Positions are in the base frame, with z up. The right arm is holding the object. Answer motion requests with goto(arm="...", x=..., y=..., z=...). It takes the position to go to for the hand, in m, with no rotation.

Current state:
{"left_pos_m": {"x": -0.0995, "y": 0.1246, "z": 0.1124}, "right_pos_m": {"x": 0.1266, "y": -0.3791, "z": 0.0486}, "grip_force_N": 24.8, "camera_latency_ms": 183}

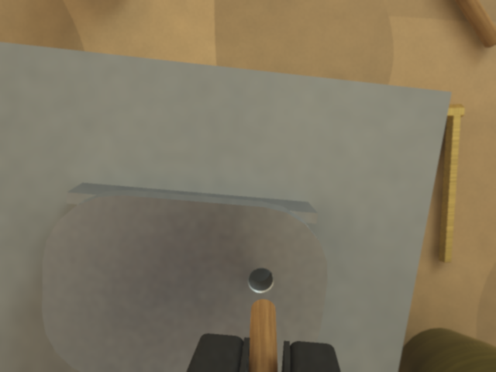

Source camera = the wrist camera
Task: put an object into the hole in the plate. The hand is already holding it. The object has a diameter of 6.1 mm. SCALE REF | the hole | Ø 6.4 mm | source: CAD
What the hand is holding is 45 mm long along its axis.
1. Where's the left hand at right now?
{"x": -0.0995, "y": 0.1246, "z": 0.1124}
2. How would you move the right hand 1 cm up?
goto(arm="right", x=0.1266, y=-0.3791, z=0.0586)
